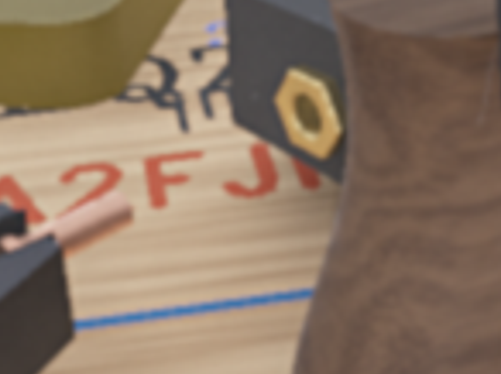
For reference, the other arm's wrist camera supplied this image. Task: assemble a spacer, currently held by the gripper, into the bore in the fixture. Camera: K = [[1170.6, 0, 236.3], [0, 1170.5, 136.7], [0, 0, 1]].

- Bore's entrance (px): (305, 115)
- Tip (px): (123, 208)
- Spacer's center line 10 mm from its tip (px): (72, 233)
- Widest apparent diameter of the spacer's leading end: 38 px
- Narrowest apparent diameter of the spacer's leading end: 16 px
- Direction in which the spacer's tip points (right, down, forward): [0.76, -0.38, 0.53]
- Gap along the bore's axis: 42.1 mm
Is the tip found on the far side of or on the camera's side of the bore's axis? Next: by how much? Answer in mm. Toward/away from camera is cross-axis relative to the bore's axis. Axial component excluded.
Camera's side, 0.7 mm
